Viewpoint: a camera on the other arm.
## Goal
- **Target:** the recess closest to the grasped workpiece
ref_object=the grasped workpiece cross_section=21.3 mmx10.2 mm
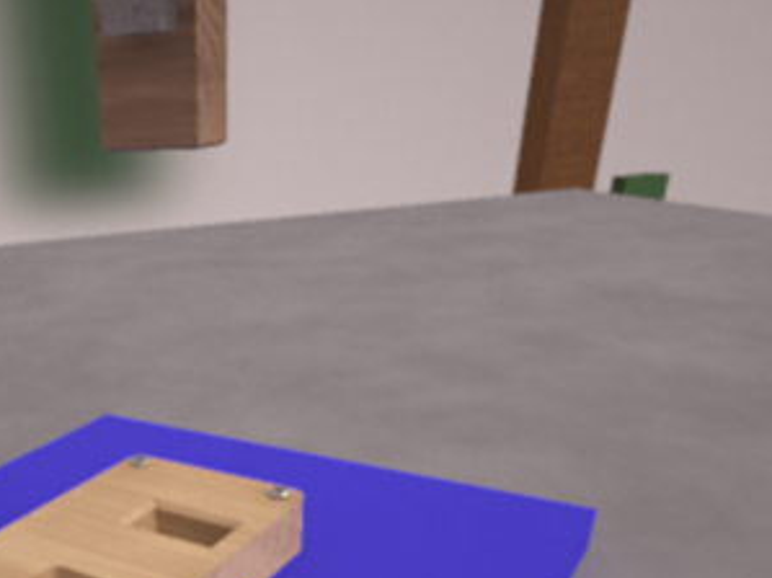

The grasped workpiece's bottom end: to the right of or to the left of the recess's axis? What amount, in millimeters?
Left, 0.9 mm

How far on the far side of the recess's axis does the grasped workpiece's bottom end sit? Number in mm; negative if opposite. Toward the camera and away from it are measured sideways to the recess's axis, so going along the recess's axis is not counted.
0.6

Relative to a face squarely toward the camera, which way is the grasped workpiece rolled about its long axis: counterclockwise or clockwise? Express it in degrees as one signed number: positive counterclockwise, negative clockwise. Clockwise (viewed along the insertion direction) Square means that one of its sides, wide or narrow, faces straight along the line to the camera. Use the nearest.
-34
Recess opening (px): (180, 522)
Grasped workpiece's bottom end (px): (164, 148)
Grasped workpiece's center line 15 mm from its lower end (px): (160, 54)
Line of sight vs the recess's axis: 64°
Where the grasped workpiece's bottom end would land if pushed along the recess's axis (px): (176, 521)
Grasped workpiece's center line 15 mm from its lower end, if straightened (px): (160, 54)
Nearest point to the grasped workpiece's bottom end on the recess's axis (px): (168, 148)
